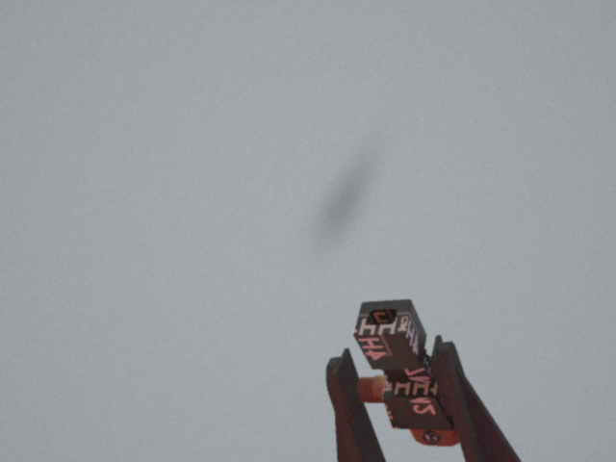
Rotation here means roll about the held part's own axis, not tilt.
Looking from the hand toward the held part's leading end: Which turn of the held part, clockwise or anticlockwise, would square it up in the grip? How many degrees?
clockwise, 7 deg
